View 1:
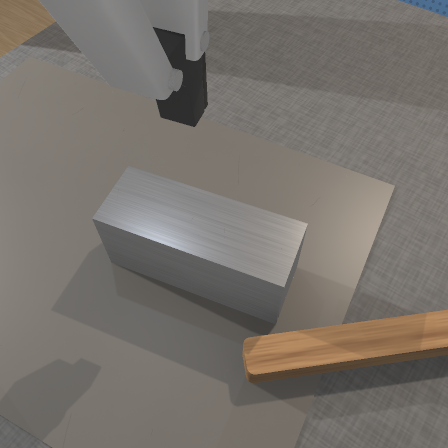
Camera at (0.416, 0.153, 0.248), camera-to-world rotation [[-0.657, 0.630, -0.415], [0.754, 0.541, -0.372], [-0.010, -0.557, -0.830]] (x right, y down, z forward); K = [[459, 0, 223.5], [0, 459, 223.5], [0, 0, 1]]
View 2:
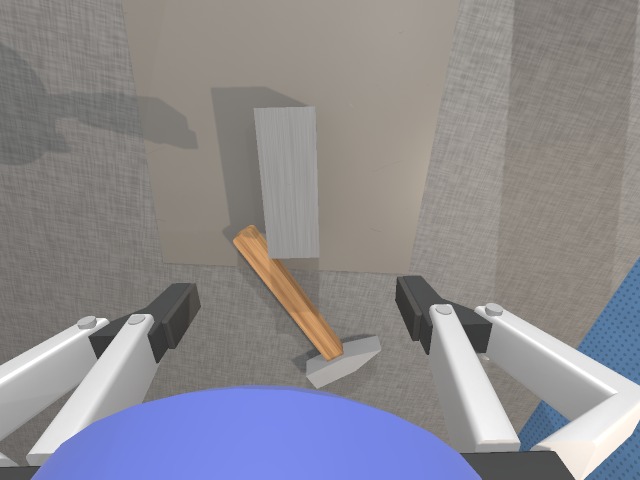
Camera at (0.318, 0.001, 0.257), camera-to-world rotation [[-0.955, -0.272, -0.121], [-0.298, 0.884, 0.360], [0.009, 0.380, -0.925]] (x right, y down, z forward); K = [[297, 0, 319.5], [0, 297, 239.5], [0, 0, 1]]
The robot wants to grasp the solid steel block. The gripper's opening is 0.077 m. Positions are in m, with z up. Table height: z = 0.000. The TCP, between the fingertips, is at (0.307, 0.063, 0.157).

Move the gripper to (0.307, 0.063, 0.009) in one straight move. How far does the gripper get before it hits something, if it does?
All the way

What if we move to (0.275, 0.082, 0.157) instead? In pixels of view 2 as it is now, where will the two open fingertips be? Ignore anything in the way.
(268, 349) and (448, 343)

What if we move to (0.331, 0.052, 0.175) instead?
(105, 278) and (352, 270)

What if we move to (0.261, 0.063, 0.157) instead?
(312, 323) and (500, 317)
